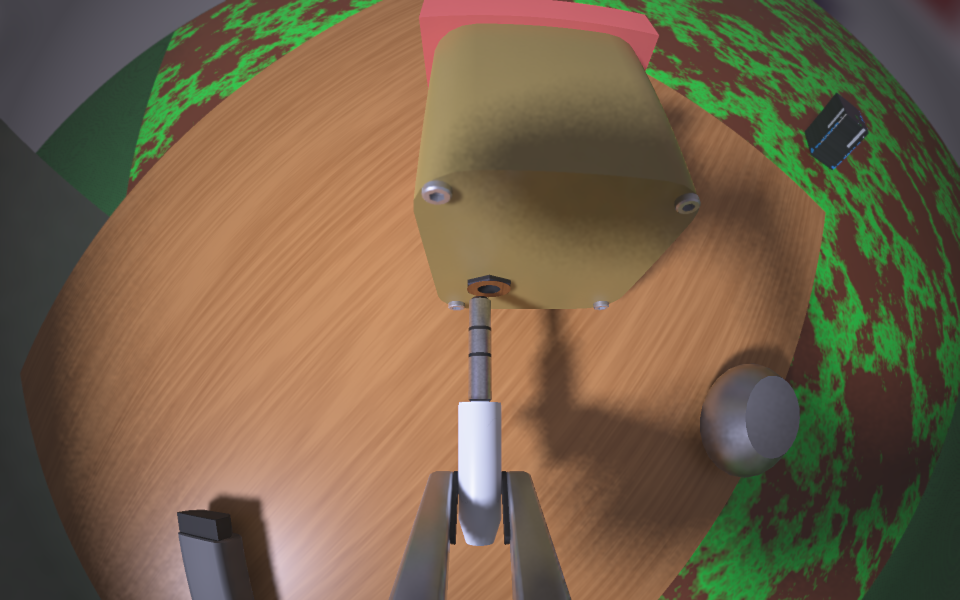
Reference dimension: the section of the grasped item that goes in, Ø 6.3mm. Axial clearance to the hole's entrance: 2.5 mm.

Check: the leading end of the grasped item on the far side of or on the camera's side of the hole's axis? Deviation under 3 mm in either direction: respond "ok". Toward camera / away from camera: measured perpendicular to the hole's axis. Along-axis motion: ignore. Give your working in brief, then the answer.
Tip at (480, 298), hole at (488, 289)
Gap along the axis ≈ 2.5 mm
Pushed straight in, it lands at (480, 290)
Its miss has a component of 0.9 px away from the camera
Scale that way ≈ 1.27 px/mm
Offset = 0.9 / 1.27 = 0.7 mm
Answer: ok

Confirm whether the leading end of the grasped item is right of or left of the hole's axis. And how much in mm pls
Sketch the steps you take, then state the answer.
Tip at (480, 298), hole at (488, 289)
Gap along the axis ≈ 2.5 mm
Pushed straight in, it lands at (480, 290)
Its miss has a component of 8.9 px left
Scale that way ≈ 3.44 px/mm
Offset = 8.9 / 3.44 = 2.6 mm
Answer: left, 2.6 mm
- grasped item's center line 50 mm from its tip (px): (480, 476)
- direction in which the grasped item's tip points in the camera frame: [0.00, -0.94, 0.34]
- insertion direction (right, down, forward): [0.00, -0.94, 0.34]
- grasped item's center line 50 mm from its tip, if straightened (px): (480, 476)
